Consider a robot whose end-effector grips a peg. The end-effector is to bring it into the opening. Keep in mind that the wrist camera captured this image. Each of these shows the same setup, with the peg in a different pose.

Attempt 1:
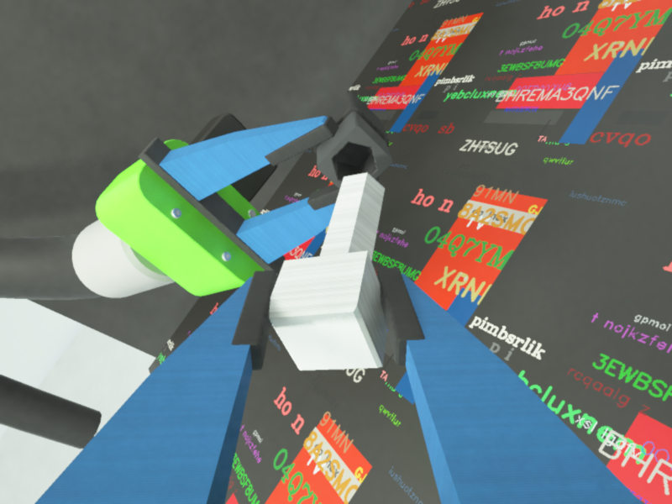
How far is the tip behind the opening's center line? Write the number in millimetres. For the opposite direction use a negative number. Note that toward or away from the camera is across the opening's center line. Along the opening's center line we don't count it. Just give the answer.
4.5
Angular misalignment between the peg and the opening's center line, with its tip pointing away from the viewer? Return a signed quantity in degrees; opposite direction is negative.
-9.4
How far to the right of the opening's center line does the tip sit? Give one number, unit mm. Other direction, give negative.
0.7
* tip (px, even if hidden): [361, 190]
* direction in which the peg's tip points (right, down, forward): [0.18, -0.67, 0.72]
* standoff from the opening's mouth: 14.3 mm

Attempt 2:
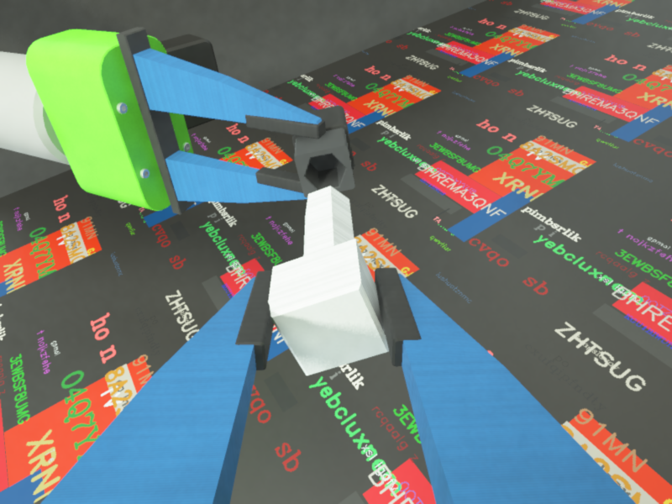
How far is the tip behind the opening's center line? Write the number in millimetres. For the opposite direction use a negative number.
-0.1
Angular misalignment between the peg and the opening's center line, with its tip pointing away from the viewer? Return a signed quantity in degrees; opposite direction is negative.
0.0
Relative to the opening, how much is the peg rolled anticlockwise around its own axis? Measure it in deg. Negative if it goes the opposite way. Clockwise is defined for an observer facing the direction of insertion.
9.9
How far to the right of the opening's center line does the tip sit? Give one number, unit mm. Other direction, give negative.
0.0
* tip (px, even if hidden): [327, 205]
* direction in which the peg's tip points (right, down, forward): [-0.03, -0.56, 0.83]
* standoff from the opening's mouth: 28.3 mm

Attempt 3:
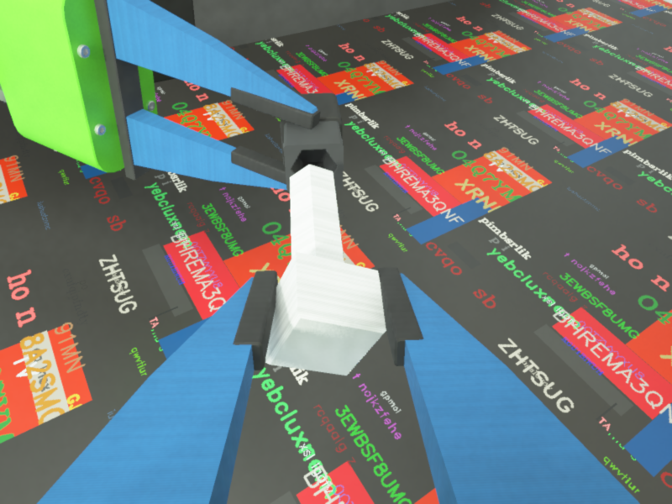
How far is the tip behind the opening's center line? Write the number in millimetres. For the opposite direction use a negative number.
-3.2
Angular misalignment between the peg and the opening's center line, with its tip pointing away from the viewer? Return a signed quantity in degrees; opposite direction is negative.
-9.3
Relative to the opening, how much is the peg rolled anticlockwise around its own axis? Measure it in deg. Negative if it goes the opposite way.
-23.4
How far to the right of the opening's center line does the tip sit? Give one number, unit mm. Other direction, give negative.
-0.9
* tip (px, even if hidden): [312, 182]
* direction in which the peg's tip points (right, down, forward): [-0.08, -0.73, 0.68]
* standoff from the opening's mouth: 16.0 mm

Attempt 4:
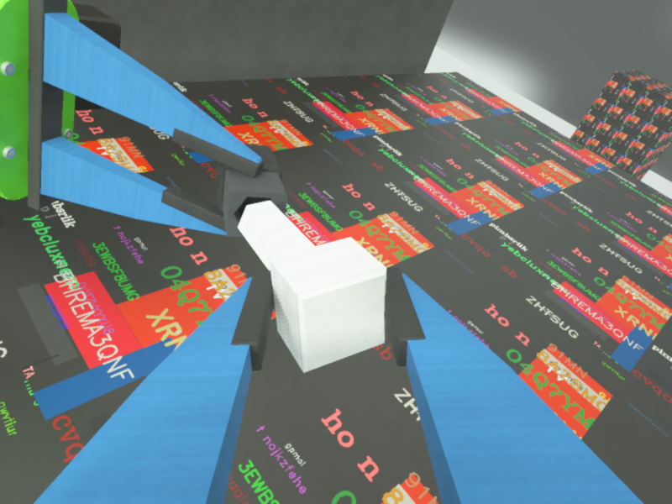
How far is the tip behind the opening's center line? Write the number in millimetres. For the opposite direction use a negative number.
-5.5
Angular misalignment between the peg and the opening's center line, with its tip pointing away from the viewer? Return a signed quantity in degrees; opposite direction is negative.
2.6
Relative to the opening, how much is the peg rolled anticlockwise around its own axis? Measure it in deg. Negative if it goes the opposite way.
11.6
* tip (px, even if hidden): [260, 221]
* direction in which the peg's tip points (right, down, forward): [-0.45, -0.43, 0.78]
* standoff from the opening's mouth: 14.3 mm

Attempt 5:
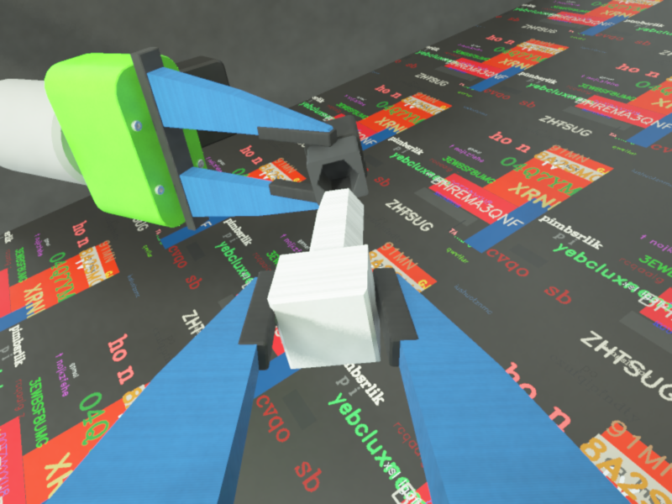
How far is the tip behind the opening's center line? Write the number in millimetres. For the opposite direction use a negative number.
0.0
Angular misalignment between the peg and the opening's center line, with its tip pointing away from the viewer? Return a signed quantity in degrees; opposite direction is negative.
-1.7
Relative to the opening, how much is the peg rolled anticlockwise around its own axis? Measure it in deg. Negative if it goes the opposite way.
-3.3
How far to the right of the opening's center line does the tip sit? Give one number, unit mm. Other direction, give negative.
0.1
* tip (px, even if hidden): [340, 207]
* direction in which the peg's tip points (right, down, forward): [0.06, -0.54, 0.84]
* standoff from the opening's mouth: 25.7 mm

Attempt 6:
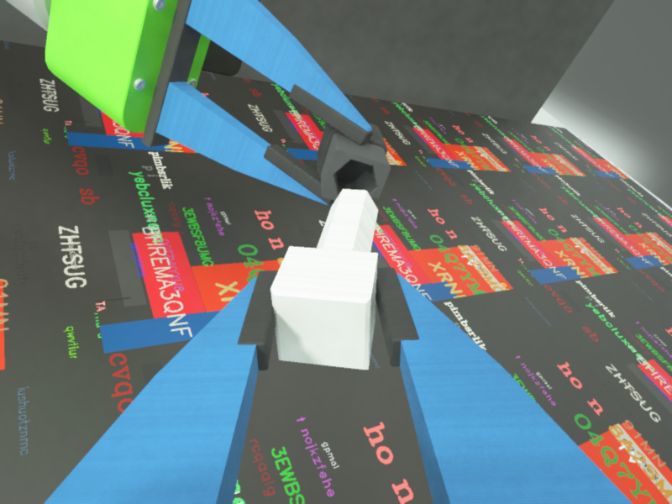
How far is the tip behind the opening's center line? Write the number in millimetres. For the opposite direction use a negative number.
4.5
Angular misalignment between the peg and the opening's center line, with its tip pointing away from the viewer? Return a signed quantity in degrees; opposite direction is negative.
-1.2
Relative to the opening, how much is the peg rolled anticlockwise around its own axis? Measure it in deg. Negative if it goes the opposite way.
18.3
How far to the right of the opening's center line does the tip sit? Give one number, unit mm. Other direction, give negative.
-1.8
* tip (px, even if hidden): [354, 207]
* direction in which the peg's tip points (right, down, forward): [0.16, -0.54, 0.82]
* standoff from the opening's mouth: 12.5 mm

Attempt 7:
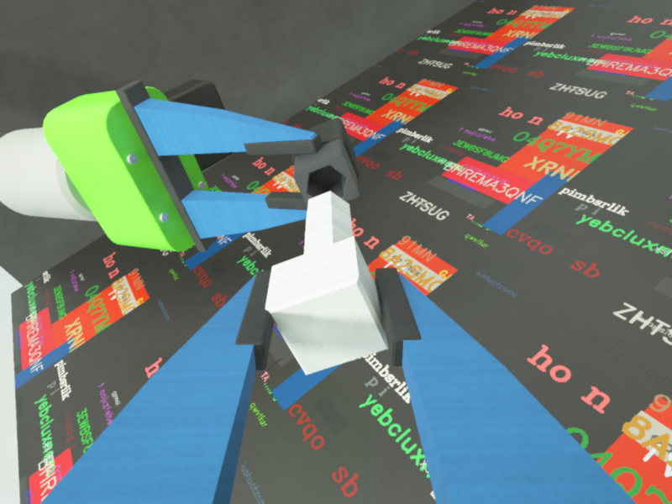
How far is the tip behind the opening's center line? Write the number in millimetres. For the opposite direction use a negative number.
0.1
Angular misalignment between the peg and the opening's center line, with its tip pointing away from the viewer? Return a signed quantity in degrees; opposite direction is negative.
0.0
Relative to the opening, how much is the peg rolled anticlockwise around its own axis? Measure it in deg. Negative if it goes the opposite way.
0.0
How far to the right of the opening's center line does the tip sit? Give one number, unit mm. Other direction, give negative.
0.0
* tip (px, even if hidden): [327, 211]
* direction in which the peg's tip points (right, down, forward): [-0.03, -0.51, 0.86]
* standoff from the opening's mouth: 23.1 mm

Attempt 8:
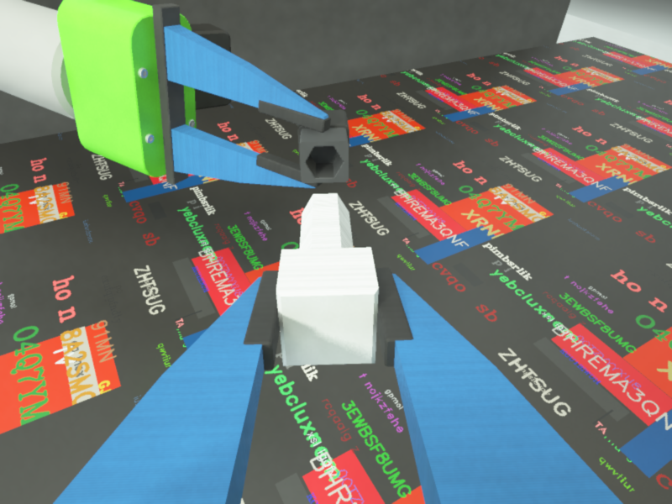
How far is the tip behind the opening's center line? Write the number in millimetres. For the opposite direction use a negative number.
0.0
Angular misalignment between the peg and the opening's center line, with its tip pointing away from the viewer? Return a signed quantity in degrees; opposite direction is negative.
0.0
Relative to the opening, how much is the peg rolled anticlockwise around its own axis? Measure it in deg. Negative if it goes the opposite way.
0.0
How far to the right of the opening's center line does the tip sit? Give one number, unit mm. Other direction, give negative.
0.0
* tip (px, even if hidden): [325, 211]
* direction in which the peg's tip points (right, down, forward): [-0.03, -0.51, 0.86]
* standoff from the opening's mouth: 49.4 mm
